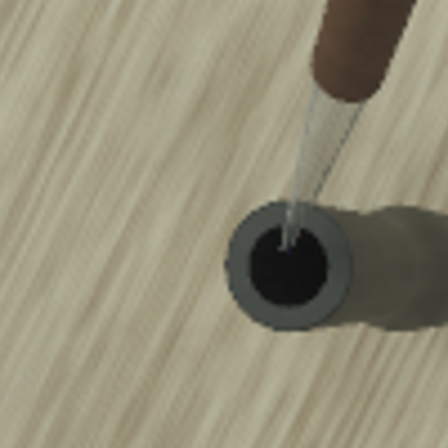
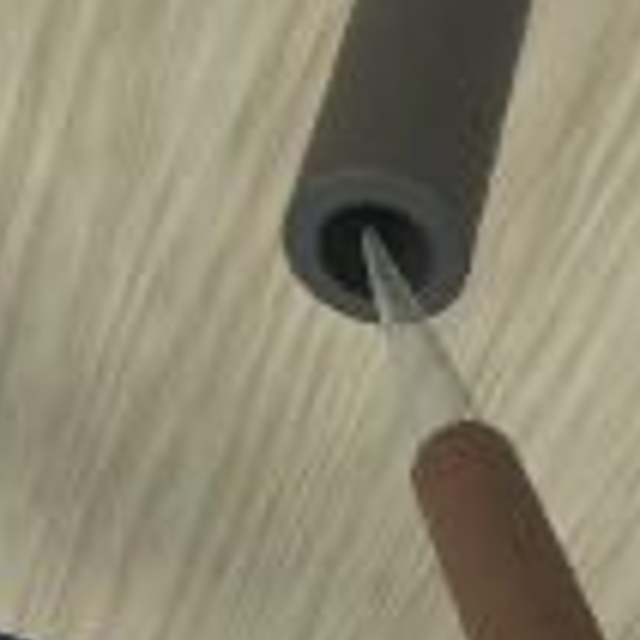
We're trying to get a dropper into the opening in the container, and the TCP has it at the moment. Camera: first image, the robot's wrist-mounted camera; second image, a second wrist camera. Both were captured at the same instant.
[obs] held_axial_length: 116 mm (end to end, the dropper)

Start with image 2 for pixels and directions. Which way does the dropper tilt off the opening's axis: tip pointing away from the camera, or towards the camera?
away

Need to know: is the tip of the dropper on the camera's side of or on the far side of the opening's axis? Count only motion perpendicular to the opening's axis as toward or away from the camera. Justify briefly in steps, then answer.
Image 2: tip at [368, 235], opening at [375, 252]
Image 1: tip at [285, 247], opening at [287, 266]
Let g be the gap along the axis, d the offset away from image 2's camera, and s the offset to the right in image 2
s ≈ -0.9 mm
In image 2 it looks -1.1 mm out along the axis: 0.64 g + 0.77 d = -1.1
In image 1 it looks -2.2 mm across the axis (down is positive): 0.93 d + 0.36 s = -2.2
Solving: g = 0.7 mm, d = -2.0 mm
Answer: camera's side

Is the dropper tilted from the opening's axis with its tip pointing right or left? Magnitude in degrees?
11 deg left
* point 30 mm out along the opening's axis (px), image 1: [214, 264]
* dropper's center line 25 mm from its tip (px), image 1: [313, 168]
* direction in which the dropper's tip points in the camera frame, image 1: [-0.21, 0.21, 0.95]
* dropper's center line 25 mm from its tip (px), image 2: [411, 340]
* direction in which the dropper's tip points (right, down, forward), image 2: [-0.21, -0.50, 0.84]
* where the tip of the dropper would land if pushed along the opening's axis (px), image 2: [369, 230]
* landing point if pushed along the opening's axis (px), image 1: [287, 247]

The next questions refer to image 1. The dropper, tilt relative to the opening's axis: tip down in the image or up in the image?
down
